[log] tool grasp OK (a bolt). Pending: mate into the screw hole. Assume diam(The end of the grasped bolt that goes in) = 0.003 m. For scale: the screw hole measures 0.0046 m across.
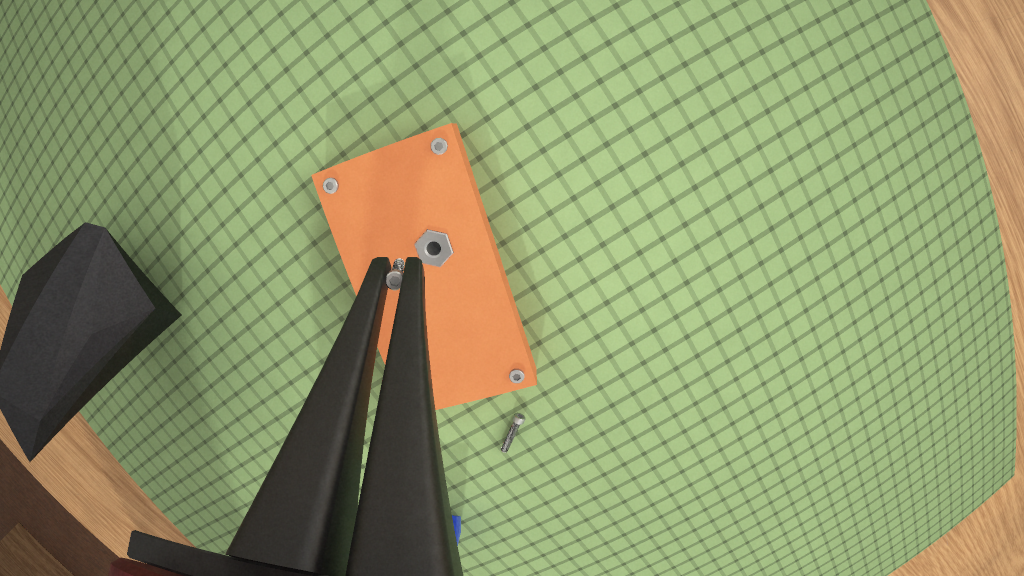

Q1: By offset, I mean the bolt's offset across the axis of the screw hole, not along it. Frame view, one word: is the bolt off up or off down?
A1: up

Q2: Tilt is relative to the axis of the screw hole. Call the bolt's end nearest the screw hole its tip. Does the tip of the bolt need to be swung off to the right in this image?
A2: Yes.

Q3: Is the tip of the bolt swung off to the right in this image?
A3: No.

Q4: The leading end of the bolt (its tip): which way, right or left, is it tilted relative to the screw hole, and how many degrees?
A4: Left, 10°

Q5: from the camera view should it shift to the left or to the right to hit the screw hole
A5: to the right
